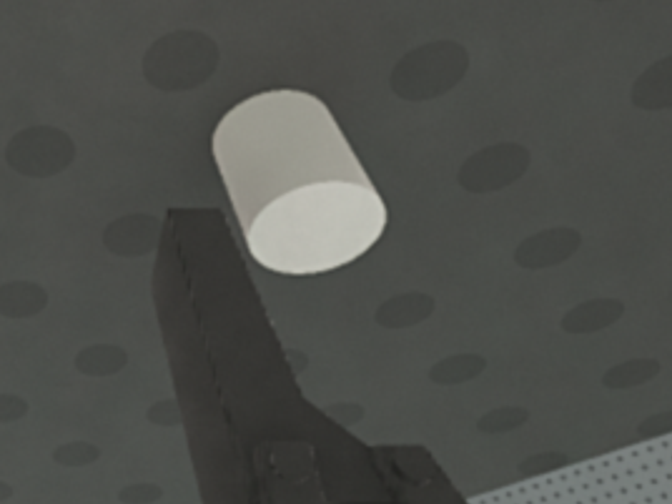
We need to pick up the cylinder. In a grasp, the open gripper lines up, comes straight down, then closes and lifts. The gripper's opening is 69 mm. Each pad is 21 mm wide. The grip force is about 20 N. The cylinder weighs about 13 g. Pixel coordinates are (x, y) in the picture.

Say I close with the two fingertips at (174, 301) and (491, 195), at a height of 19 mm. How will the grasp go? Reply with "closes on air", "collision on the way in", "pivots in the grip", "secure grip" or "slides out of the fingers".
slides out of the fingers
